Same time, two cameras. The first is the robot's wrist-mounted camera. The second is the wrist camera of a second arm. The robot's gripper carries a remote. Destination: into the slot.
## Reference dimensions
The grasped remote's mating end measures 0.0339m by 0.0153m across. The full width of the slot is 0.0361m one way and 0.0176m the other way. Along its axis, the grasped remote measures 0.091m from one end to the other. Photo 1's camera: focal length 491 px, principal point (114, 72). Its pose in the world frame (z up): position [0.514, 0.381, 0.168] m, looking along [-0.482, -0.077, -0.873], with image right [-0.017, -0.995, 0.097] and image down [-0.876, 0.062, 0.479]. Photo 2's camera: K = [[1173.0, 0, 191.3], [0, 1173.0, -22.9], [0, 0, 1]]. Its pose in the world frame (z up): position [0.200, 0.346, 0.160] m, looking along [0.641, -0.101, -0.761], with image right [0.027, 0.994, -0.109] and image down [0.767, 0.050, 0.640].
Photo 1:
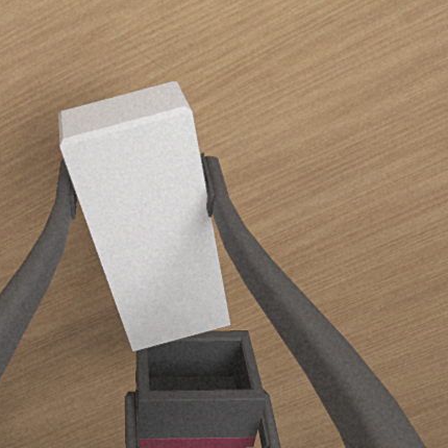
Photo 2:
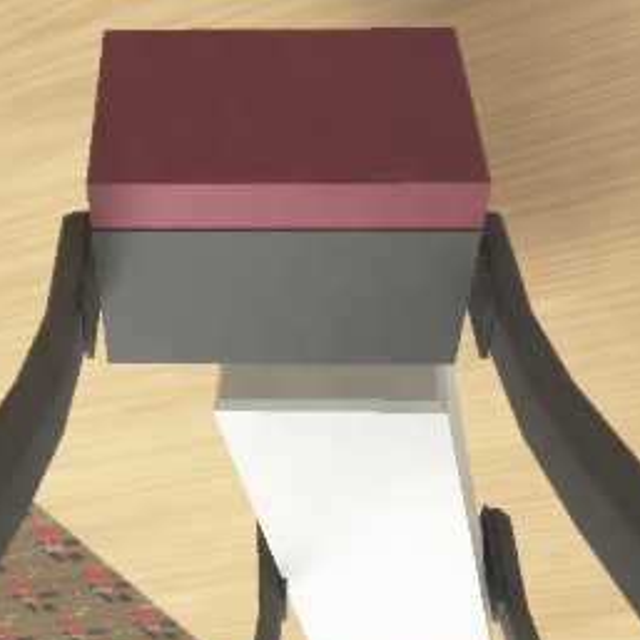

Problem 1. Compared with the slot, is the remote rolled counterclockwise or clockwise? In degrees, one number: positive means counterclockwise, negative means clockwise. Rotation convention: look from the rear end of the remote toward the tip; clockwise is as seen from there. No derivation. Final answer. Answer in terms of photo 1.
7
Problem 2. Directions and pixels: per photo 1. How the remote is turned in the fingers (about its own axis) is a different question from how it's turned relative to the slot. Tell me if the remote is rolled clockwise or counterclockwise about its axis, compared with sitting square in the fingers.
Counterclockwise
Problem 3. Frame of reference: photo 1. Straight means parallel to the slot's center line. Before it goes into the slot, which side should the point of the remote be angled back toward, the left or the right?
It should be angled back toward the left.
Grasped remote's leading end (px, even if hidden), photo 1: (176, 319)
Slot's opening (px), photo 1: (197, 363)
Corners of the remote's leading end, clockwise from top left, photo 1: (130, 314), (214, 292), (226, 324), (136, 349)
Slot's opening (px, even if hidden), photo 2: (276, 283)
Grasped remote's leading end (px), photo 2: (328, 359)
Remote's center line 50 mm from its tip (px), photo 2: (374, 519)
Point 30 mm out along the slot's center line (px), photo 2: (272, 405)
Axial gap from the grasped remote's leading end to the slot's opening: 22 mm
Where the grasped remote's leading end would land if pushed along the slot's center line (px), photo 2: (336, 266)
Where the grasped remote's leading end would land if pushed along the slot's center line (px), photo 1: (173, 356)
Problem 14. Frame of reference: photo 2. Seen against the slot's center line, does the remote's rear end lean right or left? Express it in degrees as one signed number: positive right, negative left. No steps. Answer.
12
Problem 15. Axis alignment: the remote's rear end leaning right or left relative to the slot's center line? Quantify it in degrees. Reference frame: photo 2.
Right, 12°
